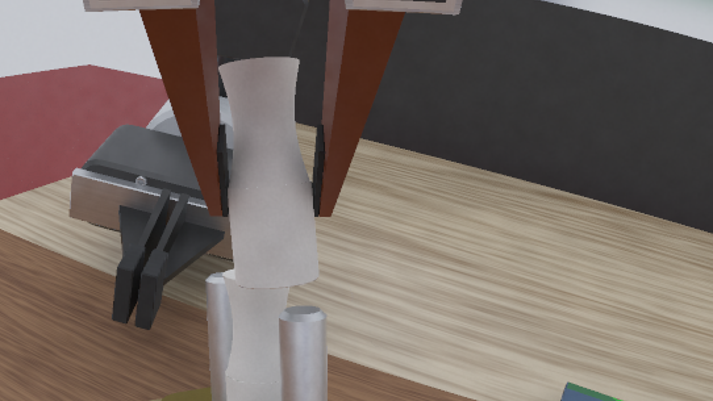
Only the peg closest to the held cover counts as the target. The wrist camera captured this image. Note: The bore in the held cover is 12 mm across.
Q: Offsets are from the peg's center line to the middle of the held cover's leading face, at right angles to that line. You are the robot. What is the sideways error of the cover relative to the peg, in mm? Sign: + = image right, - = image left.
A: -6 mm
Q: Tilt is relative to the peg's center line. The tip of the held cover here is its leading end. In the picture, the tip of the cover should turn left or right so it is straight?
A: left
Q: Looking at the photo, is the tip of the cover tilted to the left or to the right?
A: To the right.
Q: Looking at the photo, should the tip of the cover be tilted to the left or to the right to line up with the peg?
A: To the left.
